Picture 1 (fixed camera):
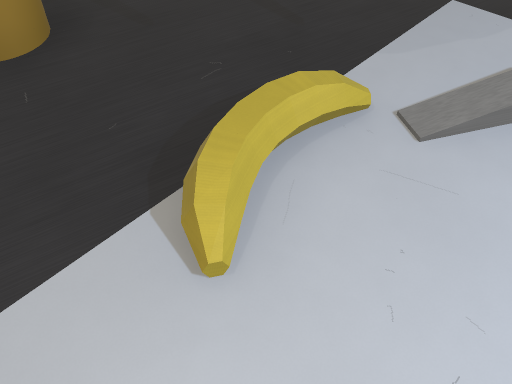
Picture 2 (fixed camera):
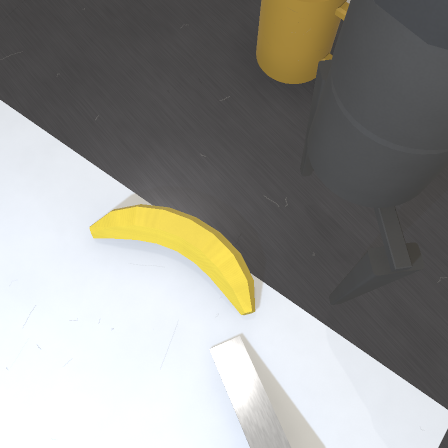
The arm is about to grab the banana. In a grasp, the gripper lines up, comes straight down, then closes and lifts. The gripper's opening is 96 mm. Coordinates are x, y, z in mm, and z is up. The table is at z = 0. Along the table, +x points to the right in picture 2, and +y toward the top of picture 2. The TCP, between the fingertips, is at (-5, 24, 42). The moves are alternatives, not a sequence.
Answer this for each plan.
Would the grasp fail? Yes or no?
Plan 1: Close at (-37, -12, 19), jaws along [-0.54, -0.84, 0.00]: Yes
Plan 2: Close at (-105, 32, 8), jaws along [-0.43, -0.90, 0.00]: No
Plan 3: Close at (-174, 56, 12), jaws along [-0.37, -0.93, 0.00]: Yes
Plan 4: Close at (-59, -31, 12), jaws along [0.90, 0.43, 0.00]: Yes
